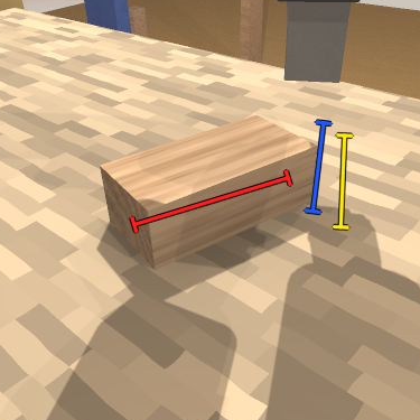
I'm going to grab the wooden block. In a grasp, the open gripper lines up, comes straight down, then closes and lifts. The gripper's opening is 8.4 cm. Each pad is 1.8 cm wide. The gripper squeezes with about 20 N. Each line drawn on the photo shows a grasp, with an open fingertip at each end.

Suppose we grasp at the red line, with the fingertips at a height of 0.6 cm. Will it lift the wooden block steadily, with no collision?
No
